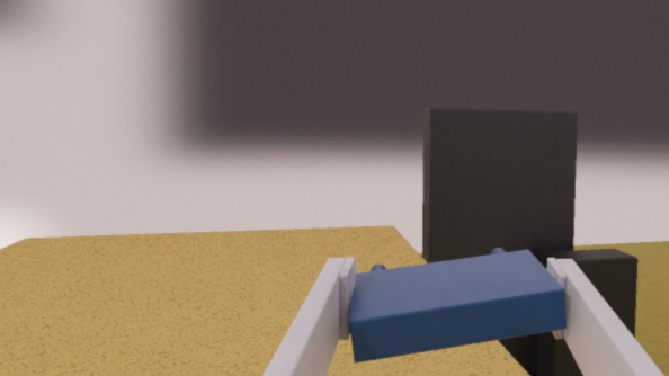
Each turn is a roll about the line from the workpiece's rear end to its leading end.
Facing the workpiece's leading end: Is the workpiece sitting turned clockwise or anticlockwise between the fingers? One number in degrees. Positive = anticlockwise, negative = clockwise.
-7
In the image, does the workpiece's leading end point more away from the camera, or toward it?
Away
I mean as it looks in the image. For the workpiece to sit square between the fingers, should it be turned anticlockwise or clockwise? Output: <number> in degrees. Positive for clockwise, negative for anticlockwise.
+7
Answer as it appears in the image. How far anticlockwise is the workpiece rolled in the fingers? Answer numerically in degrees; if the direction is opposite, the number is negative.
+7
